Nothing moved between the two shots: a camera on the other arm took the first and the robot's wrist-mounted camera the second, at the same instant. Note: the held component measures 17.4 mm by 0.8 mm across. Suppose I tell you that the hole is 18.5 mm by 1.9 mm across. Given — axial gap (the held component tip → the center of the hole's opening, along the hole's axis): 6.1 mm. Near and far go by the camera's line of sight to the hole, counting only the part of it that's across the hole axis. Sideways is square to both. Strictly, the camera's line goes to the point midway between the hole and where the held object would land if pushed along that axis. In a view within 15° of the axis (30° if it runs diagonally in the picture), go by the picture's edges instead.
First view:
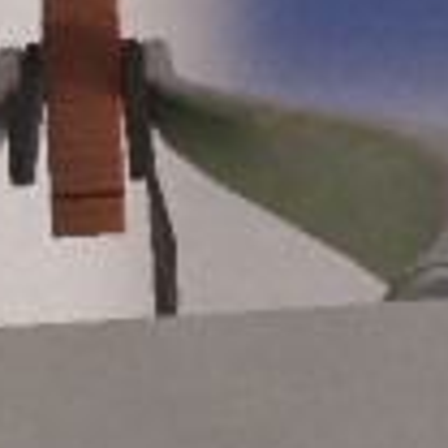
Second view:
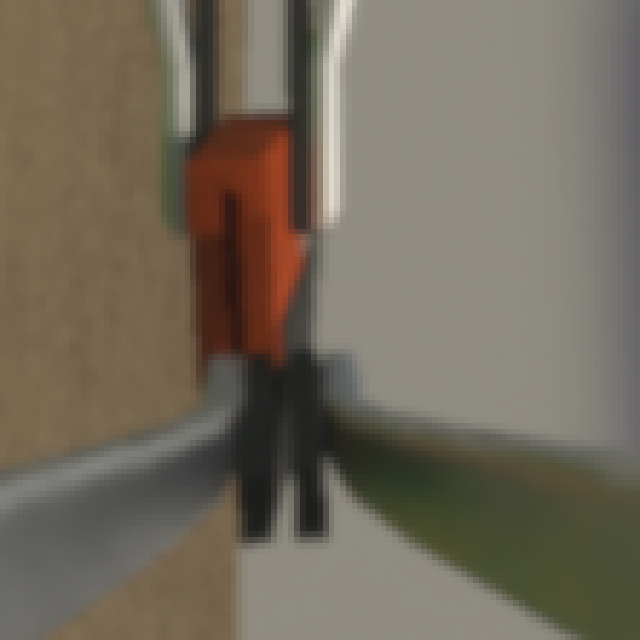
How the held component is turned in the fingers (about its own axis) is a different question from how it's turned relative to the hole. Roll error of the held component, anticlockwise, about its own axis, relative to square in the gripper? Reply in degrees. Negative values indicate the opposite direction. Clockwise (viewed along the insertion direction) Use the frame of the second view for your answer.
-6

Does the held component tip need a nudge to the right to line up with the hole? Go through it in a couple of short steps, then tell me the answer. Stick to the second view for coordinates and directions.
Tip at [311, 317], hole at [232, 281]
Gap along the axis ≈ 6.1 mm
Pushed straight in, it lands at [317, 300]
Its miss has a component of 85.9 px to the right
Scale that way ≈ 10.04 px/mm
Offset = 85.9 / 10.04 = 8.6 mm
Final answer: No

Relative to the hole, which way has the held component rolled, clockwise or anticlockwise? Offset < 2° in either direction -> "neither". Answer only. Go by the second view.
Clockwise

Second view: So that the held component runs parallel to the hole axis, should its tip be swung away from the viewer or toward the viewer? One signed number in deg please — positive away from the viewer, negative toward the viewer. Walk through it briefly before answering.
Tip at [311, 317]
30 mm back along its center line: [282, 409]
If it were straight, that would be at [274, 420]
The difference has a component of 13.4 px toward the viewer
At about 11.68 px/mm, that's 13.4 / 11.68 = 1.1 mm
Its rear end leans asin(1.1 / 30) = 2° that way, so its tip points away from the viewer
Final answer: -2

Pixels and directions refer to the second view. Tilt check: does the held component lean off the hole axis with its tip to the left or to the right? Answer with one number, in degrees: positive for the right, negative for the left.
0
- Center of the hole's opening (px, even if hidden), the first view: [87, 168]
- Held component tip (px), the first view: [159, 195]
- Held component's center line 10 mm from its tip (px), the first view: [163, 263]
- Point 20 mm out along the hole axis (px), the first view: [93, 303]
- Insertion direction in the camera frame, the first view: [0.00, -0.91, -0.42]
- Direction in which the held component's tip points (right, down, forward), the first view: [-0.03, -0.92, -0.39]
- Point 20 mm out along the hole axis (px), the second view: [200, 339]
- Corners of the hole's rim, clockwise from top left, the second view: [218, 191], [237, 191], [246, 370], [227, 370]
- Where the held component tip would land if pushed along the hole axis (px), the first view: [159, 153]
